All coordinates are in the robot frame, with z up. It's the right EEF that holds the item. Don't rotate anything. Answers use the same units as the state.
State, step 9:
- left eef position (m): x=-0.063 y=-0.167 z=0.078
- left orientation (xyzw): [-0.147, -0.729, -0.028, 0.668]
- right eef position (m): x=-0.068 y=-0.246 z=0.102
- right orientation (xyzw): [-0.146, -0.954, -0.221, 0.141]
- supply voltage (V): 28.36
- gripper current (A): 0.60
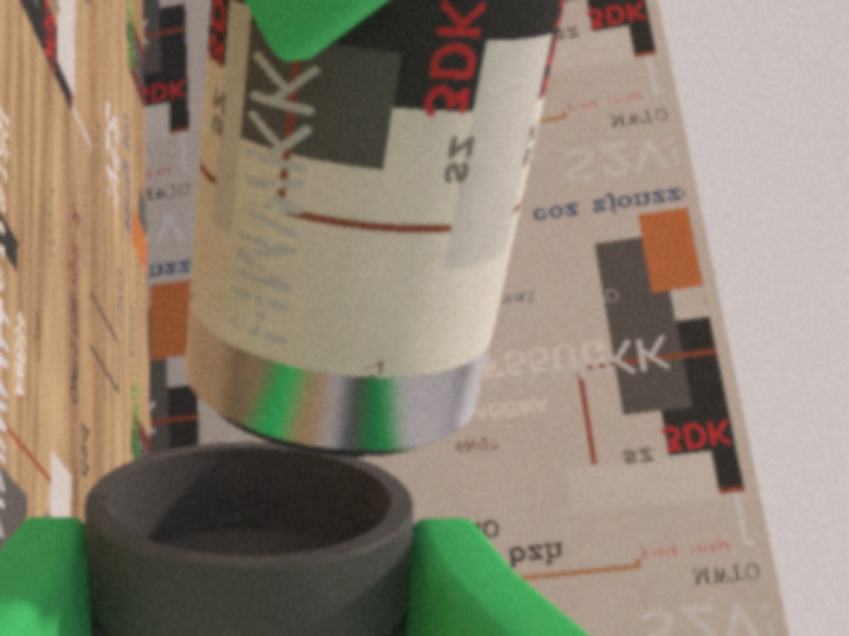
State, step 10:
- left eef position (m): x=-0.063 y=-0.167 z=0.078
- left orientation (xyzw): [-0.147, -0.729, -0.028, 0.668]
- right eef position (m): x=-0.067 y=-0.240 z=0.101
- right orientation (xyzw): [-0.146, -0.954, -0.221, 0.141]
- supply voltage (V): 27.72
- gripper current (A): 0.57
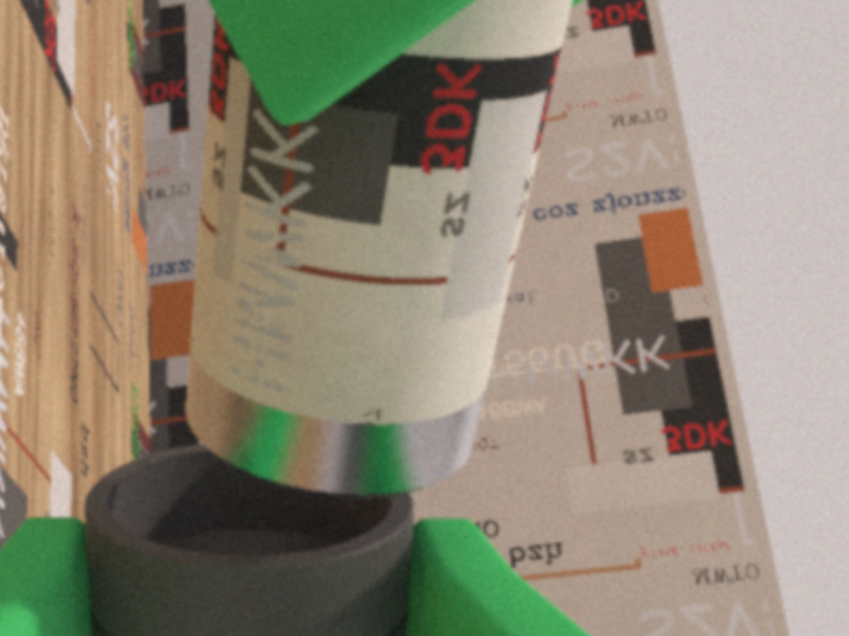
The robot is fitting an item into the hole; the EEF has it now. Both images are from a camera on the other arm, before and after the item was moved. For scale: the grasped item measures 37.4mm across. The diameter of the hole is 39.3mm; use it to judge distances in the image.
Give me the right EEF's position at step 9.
x=-0.068 y=-0.246 z=0.102
